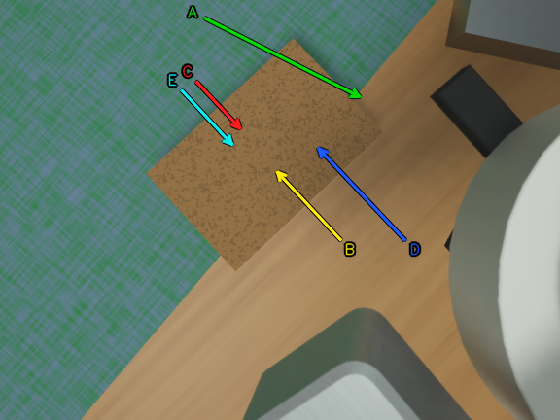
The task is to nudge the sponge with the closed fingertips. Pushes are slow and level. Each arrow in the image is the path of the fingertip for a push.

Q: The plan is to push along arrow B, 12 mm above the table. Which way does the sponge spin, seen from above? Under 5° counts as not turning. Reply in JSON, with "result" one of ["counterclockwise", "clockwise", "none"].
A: {"result": "none"}
